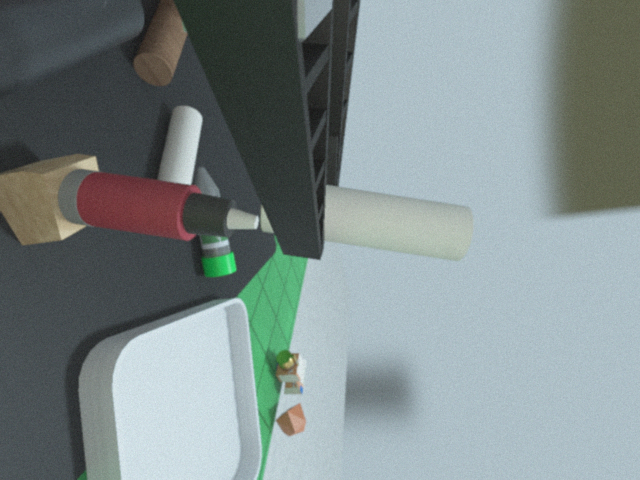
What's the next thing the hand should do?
Swing the gripped cap's tail end 4.5 degrees toward the camera, pivoting on its leading end. Shift the gripped cap 5.9 mm down in the image and 6.5 mm away from the camera. Then push it straight on.
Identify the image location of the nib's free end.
[256, 222]
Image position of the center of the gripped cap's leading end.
[266, 204]
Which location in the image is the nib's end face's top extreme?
[257, 216]
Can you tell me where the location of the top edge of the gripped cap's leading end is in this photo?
[270, 176]
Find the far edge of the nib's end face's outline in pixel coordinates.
[258, 222]
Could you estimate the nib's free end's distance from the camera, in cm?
11.1 cm
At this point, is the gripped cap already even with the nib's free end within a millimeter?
no
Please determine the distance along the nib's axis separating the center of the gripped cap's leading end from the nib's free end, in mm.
4.0
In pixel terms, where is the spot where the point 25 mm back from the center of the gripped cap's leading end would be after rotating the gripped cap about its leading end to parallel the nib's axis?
[352, 216]
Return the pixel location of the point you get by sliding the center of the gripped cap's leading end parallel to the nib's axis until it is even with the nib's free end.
[253, 202]
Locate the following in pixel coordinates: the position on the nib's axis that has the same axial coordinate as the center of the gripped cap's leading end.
[269, 224]
